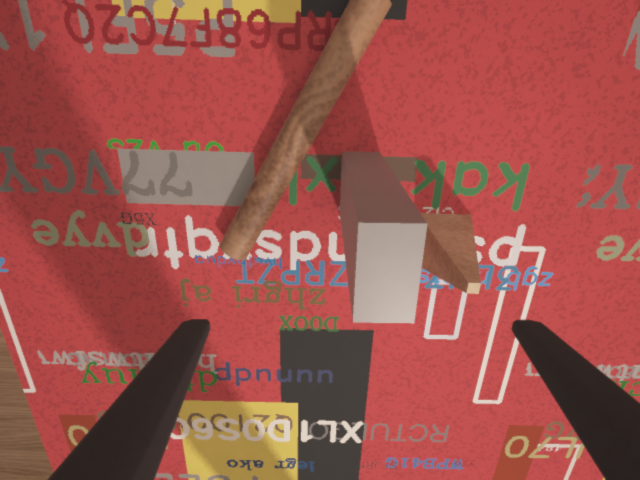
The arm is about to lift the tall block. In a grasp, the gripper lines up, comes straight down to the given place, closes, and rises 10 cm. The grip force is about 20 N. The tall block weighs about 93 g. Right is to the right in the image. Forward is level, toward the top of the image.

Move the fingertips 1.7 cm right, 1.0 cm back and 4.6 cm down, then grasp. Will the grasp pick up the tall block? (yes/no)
yes

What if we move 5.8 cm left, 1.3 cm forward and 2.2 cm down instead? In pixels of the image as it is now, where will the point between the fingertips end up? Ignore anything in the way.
(156, 241)

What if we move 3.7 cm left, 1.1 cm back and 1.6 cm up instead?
(201, 407)

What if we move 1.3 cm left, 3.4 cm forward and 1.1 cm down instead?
(310, 183)

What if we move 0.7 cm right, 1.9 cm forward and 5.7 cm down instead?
(368, 186)

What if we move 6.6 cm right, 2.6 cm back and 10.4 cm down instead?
(469, 245)

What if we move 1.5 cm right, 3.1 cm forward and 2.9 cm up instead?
(486, 269)

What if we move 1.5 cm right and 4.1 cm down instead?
(394, 253)
